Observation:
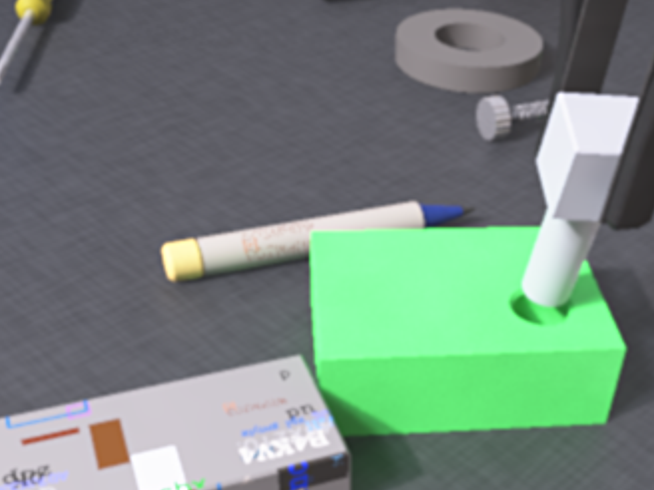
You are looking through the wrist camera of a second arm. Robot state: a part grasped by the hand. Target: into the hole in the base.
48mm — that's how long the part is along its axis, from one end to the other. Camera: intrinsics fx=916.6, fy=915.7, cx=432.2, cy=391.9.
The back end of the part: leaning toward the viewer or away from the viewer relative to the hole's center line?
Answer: Toward

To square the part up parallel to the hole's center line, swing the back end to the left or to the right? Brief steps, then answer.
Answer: Tip at (546, 287)
30 mm back along its center line: (583, 191)
If it were straight, that would be at (568, 171)
The difference has a component of 18.4 px to the right
At about 4.84 px/mm, that's 18.4 / 4.84 = 3.8 mm
Its back end leans asin(3.8 / 30) = 7° that way, so its tip points to the left
Final answer: Left

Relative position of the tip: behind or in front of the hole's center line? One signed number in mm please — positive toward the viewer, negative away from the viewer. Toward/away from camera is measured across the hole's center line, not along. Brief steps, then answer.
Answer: Tip at (546, 287), hole at (541, 305)
Gap along the axis ≈ 3.8 mm
Pushed straight in, it lands at (543, 301)
Its miss has a component of 4.8 px away from the viewer
Scale that way ≈ 2.52 px/mm
Offset = 4.8 / 2.52 = 1.9 mm
Final answer: -1.9

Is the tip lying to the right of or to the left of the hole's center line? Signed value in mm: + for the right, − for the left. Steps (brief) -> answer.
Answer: Tip at (546, 287), hole at (541, 305)
Gap along the axis ≈ 3.8 mm
Pushed straight in, it lands at (543, 301)
Its miss has a component of 1.6 px to the right
Scale that way ≈ 4.29 px/mm
Offset = 1.6 / 4.29 = 0.4 mm
Final answer: 0.4

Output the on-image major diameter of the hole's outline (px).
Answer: 57

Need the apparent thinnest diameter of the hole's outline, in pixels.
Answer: 34

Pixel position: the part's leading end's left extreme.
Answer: (522, 281)

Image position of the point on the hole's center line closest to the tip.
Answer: (544, 292)

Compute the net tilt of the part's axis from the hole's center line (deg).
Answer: 13
